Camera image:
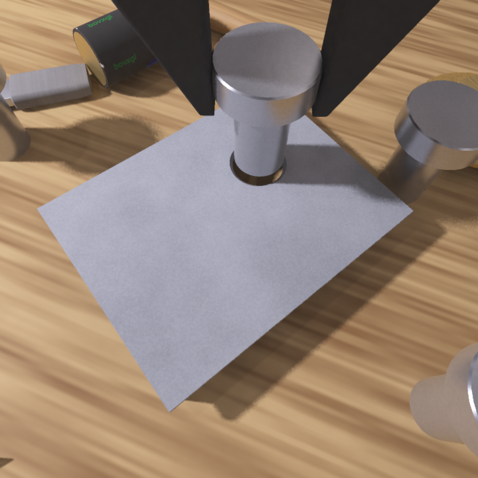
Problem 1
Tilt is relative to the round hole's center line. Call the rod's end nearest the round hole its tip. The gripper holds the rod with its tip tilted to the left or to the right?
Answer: The tip is tilted to the right.
